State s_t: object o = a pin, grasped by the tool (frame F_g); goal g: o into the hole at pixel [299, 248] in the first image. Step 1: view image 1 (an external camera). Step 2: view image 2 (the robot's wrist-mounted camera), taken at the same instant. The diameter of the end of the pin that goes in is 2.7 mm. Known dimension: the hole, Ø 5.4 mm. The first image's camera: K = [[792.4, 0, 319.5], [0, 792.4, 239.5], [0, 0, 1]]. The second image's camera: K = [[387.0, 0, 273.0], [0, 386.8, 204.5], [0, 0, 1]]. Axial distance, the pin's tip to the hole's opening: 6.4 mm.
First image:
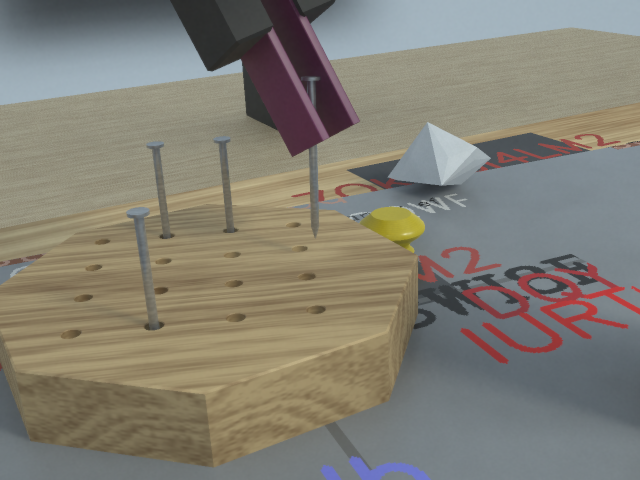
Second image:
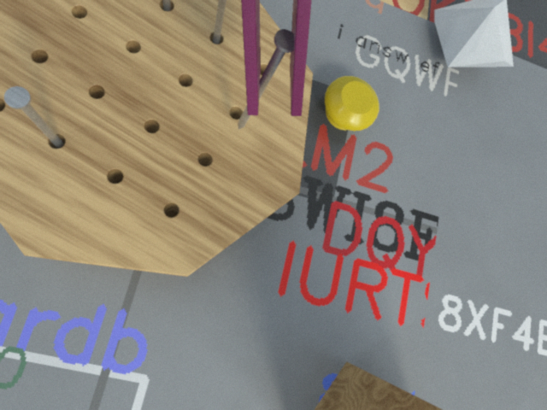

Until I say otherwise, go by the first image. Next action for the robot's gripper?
Swing the pin's tail end 6° towards the camera, pivoting on its leading end. Move the pin 5 mm left and 7 mm away from the camera. Then guide it straight in.
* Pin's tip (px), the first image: (315, 238)
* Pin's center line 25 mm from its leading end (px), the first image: (313, 162)
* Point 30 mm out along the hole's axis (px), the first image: (294, 162)
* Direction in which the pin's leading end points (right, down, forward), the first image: [0.02, 0.96, 0.28]
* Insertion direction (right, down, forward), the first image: [0.05, 0.92, 0.38]
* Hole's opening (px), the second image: (236, 112)
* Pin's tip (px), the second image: (238, 129)
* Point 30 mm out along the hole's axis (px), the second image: (249, 73)
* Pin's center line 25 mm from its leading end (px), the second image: (257, 94)
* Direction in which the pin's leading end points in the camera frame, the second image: [-0.31, 0.25, 0.92]
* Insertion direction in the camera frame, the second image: [-0.23, 0.18, 0.96]
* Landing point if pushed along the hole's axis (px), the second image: (236, 135)
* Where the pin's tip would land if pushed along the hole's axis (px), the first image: (316, 256)
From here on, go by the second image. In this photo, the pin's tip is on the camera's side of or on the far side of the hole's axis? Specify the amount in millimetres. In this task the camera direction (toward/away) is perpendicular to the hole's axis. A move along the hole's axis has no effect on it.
Camera's side, 9 mm
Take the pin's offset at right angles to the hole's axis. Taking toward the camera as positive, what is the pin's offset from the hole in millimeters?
9 mm
